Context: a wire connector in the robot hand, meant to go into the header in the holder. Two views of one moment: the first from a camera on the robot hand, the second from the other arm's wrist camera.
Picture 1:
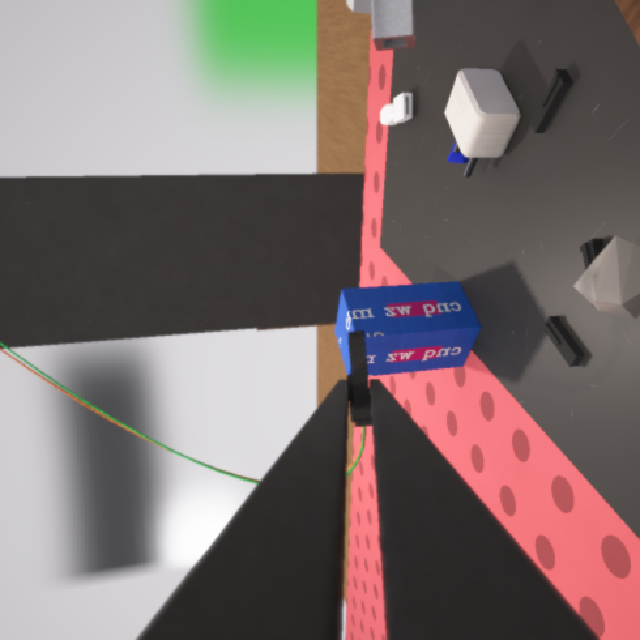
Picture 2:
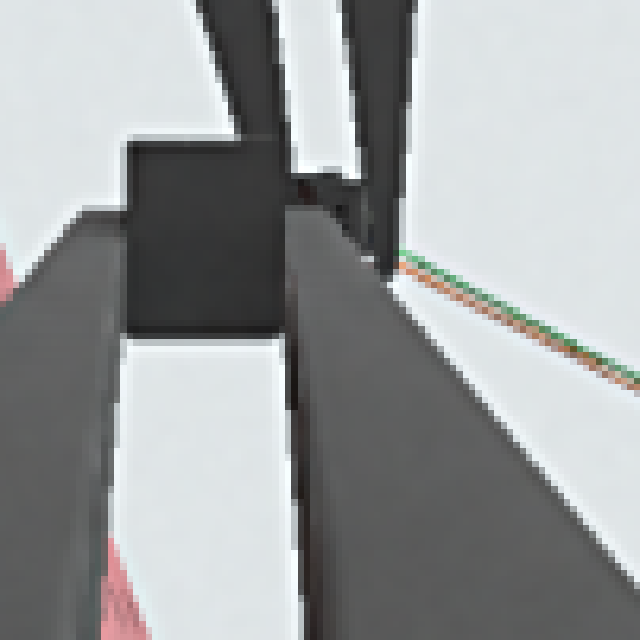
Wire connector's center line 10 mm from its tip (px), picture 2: [332, 217]

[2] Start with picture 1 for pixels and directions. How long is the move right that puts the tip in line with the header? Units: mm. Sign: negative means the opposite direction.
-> 12.6

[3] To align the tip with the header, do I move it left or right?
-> Right
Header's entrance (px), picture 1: [394, 43]
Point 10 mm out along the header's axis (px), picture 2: [203, 223]
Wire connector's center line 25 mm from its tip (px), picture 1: [363, 418]
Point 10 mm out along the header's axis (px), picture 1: [396, 92]
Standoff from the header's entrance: 67.9 mm

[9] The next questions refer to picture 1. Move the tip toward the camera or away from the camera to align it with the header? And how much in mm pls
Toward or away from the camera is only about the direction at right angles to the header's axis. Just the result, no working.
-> Toward, 2.4 mm

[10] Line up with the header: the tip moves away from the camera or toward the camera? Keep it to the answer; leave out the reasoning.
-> Toward
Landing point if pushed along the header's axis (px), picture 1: [340, 49]

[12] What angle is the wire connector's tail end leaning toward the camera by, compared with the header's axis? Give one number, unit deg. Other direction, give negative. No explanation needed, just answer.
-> 0

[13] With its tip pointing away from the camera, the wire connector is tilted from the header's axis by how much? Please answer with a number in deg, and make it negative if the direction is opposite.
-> 0
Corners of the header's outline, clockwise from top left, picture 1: [382, 39], [405, 37], [406, 46], [384, 48]
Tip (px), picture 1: [356, 333]
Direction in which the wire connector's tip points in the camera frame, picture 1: [-0.09, -0.94, -0.32]
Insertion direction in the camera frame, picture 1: [-0.05, -0.94, -0.33]
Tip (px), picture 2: [342, 220]
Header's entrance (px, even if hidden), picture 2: [203, 228]
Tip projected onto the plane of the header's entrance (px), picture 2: [393, 246]

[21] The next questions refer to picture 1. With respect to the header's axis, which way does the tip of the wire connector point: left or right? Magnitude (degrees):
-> Left, 2°
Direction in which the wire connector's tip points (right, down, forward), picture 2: [0.04, 0.03, -1.00]
